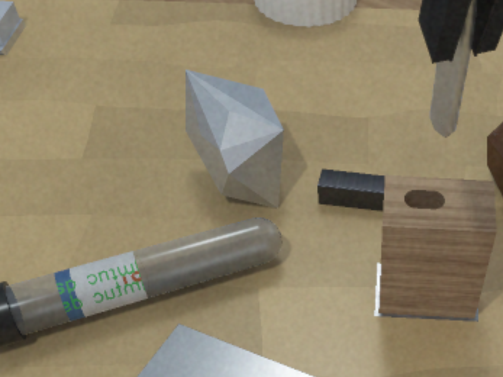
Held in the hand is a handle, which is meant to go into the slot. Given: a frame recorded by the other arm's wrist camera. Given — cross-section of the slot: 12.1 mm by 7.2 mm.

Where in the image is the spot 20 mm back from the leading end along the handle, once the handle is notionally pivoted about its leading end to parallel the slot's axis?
(448, 72)
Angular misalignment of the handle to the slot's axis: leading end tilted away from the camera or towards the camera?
away
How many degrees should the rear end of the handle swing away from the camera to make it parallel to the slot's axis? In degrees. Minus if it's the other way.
9.2
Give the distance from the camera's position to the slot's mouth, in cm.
22.3 cm
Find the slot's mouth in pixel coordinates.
(424, 199)
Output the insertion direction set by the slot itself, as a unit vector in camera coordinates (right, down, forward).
[-0.06, 0.55, 0.83]
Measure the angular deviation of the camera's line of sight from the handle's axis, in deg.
36.2°
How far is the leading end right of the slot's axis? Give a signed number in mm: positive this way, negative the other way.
2.3
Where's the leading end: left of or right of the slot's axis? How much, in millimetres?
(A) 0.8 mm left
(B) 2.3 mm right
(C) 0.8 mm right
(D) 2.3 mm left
B
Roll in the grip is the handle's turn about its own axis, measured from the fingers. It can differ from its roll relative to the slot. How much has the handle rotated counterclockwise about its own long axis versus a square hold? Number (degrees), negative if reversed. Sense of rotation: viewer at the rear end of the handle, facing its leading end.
29.1
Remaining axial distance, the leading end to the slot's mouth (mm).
27.3 mm
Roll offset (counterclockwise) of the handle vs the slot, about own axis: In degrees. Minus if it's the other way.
-41.4
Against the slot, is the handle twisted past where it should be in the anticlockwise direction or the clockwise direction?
clockwise
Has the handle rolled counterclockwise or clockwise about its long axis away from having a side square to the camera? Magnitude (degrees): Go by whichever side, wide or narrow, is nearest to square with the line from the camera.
clockwise, 34.7°
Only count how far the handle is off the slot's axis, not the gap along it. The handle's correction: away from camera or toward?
Toward the camera.
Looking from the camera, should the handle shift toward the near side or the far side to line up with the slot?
Near side
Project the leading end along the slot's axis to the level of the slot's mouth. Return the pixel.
(432, 197)
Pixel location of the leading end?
(441, 131)
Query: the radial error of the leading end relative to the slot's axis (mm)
2.6 mm
